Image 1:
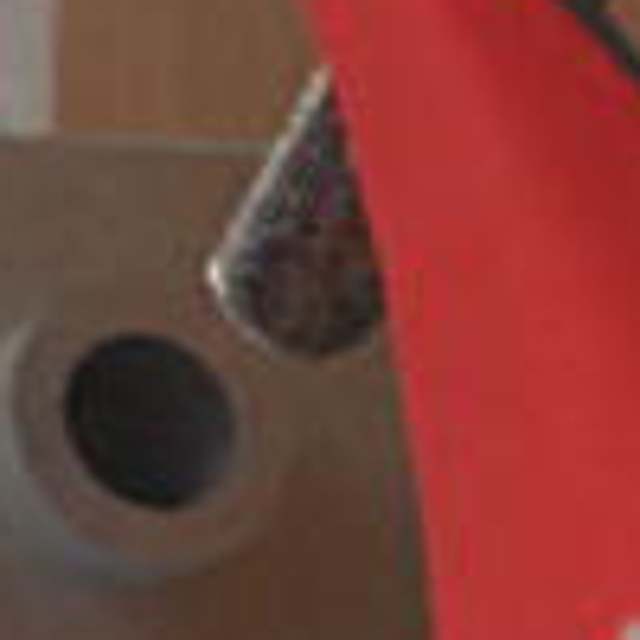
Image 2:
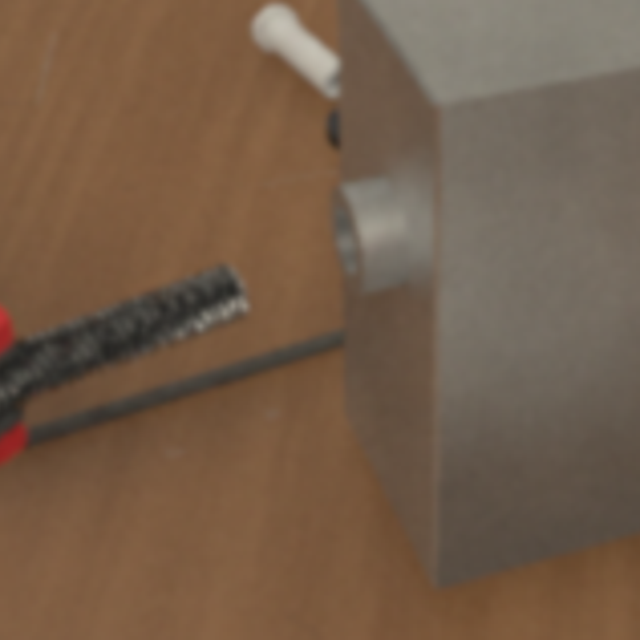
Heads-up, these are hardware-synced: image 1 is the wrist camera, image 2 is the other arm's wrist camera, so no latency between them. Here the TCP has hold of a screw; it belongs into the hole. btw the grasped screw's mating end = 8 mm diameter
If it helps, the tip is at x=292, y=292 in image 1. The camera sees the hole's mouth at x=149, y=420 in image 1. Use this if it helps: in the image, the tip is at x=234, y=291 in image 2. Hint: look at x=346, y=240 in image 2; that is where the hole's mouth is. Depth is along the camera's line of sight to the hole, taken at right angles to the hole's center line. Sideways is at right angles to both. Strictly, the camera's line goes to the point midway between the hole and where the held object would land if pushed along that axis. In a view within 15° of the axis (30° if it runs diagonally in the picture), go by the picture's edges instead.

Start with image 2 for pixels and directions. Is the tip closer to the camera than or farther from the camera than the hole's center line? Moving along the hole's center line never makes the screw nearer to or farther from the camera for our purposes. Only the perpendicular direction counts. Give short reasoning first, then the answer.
Image 2: tip at x=234, y=291, hole at x=346, y=240
Image 1: tip at x=292, y=292, hole at x=149, y=420
Let g be the gap along the axis, d the offset away from image 2's camera, and s the offset downward in image 2
s ≈ 3.5 mm
In image 2 it looks 15.5 mm out along the axis: 0.97 g + 0.24 d = 15.5
In image 1 it looks -1.7 mm across the axis (down is positive): 0.99 d - 0.11 s = -1.7
Solving: g = 16.3 mm, d = -1.3 mm
=> closer
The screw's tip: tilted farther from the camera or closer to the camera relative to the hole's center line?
farther
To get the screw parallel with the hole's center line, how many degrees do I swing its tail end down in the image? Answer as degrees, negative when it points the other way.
-8
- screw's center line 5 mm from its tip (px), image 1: x=325, y=241
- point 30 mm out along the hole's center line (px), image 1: x=370, y=288
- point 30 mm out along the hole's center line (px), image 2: x=123, y=287
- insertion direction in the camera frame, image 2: [0.91, -0.16, 0.38]
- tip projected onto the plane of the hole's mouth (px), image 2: x=353, y=265
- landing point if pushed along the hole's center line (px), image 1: x=180, y=363
